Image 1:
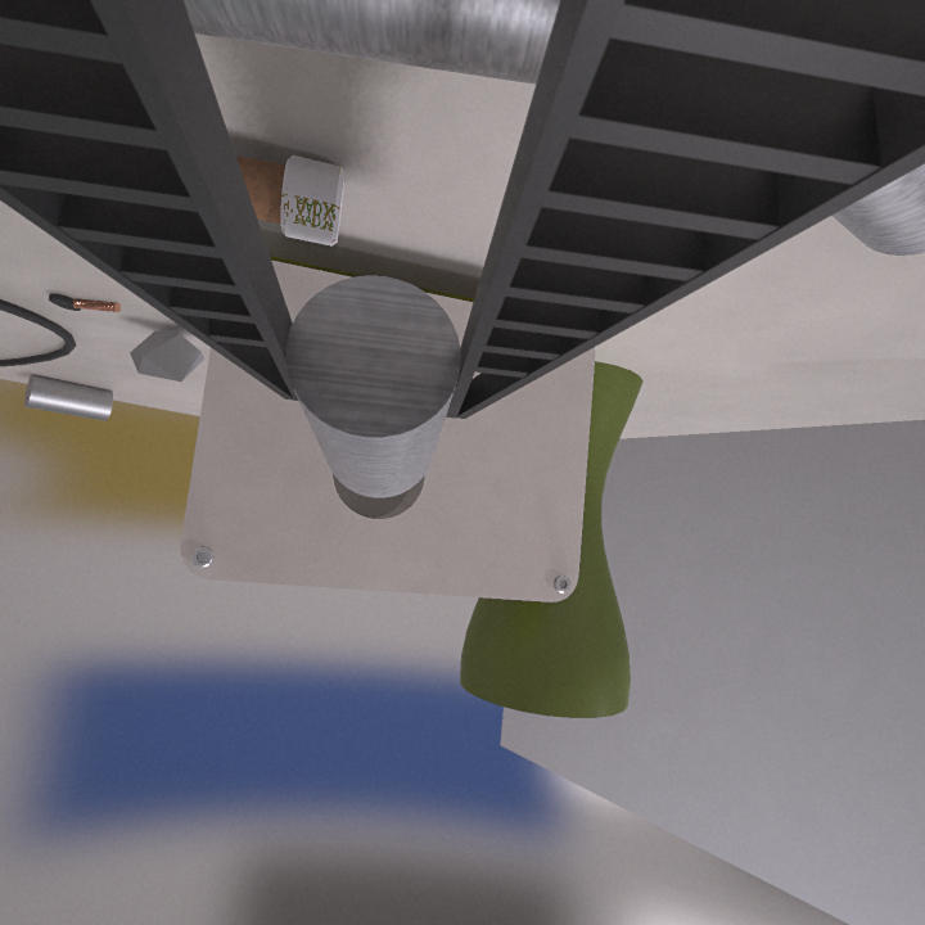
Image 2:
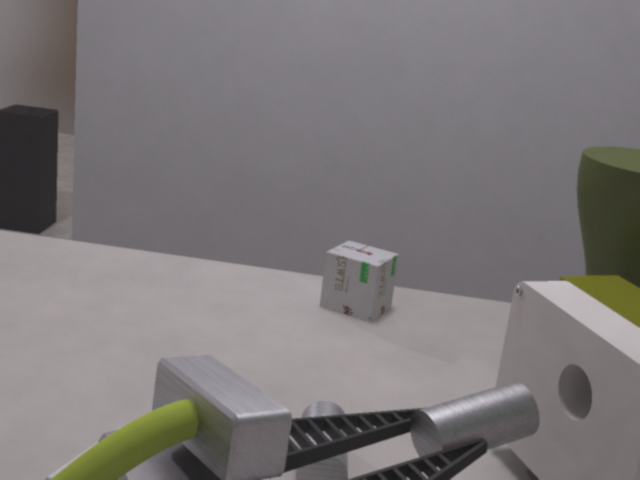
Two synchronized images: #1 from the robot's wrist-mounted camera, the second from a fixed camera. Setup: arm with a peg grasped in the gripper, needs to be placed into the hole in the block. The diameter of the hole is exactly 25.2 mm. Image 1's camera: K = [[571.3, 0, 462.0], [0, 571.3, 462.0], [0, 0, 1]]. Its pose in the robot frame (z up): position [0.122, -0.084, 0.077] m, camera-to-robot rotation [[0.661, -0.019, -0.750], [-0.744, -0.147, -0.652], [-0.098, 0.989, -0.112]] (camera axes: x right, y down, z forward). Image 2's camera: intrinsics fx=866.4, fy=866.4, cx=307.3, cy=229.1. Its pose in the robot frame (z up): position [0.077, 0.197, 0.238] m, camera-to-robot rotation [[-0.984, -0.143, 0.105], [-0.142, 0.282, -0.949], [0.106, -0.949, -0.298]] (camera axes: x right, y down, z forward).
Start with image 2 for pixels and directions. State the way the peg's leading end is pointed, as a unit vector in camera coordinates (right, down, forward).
[0.89, -0.16, 0.42]
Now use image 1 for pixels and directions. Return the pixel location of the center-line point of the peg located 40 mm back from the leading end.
(376,379)
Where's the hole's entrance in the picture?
(379,472)
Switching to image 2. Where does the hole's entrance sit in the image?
(574,392)
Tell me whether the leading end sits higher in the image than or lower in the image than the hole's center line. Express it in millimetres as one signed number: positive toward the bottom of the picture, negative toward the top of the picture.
6
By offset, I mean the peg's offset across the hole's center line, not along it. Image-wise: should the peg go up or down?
Up
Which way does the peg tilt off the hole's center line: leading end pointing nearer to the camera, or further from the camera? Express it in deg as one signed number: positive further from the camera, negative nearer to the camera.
4
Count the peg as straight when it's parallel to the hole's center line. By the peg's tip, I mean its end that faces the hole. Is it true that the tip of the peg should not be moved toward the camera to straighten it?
No
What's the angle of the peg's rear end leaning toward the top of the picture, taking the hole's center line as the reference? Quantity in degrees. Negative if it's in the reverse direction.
-11
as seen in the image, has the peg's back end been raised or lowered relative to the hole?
it's been lowered.
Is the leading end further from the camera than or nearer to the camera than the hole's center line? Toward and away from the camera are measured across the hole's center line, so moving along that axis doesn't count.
nearer
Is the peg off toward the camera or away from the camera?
toward the camera
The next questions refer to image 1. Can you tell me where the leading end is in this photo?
(379,444)
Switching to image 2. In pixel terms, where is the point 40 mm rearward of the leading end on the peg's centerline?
(445,432)
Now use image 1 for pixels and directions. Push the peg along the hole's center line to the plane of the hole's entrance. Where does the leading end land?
(365,456)
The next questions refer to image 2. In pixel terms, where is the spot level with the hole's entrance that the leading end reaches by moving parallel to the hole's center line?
(578,405)
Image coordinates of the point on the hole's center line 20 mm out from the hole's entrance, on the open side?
(536,394)
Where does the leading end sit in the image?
(521,408)
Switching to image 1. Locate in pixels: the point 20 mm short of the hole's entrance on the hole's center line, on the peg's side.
(391,467)
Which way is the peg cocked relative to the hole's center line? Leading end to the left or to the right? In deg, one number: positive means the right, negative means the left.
9
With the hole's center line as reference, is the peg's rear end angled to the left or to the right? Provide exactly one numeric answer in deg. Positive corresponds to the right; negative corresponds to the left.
-9
